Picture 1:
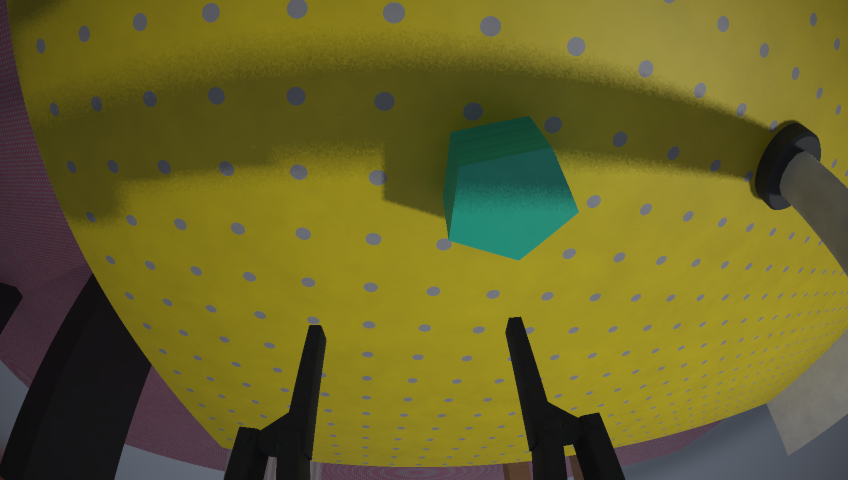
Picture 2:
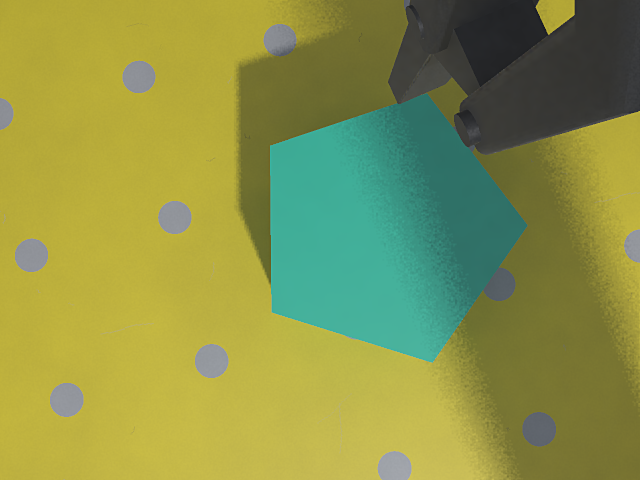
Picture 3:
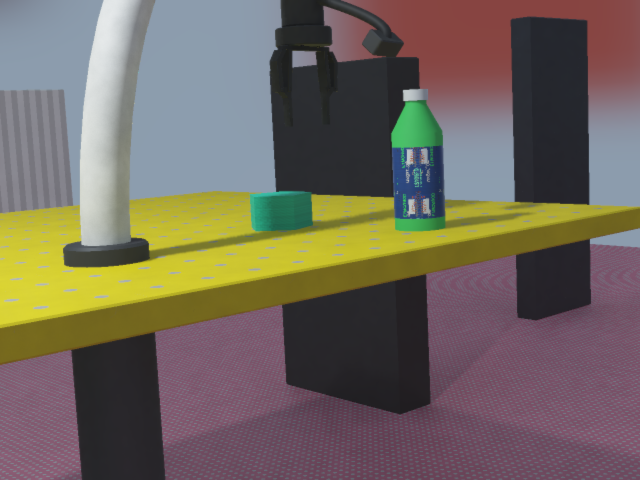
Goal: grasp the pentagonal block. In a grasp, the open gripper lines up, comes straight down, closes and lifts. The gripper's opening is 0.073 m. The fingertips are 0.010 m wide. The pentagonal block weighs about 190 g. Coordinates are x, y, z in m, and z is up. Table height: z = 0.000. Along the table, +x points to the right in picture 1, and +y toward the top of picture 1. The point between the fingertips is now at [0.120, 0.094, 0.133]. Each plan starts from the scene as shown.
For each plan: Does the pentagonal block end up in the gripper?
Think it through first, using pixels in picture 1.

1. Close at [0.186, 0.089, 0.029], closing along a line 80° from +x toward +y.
Open fingertips: [499, 237] and [535, 141]
Their height above the table: 0.029 m
Way in: a finger hits the pentagonal block at [534, 151].
Answer: No.

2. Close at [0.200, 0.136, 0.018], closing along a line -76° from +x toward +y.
Open fingertips: [537, 57] and [548, 167]
Their height above the table: 0.018 m
Way in: a finger hits the pentagonal block at [569, 189].
Answer: No.

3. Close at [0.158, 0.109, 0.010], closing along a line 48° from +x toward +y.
Open fingertips: [431, 185] and [512, 109]
Their height above the table: 0.010 m
Way in: clear.
The fingers overlap it by 0.035 m from their tips.
They meet a corner or a slope.
That's too steep for friction to hold.
Answer: No.

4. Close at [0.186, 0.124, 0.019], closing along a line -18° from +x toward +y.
Open fingertips: [463, 116] and [569, 152]
Their height above the table: 0.019 m
Way in: clear.
The fingers overlap it by 0.026 m from their tips.
They meet a corner or a slope.
That's too steep for friction to hold.
Answer: No.

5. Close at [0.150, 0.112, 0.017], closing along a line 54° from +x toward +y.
Open fingertips: [423, 190] and [499, 104]
Their height above the table: 0.017 m
Way in: clear.
The fingers overlap it by 0.028 m from their tips.
They meet a corner or a slope.
That's too steep for friction to hold.
Answer: No.
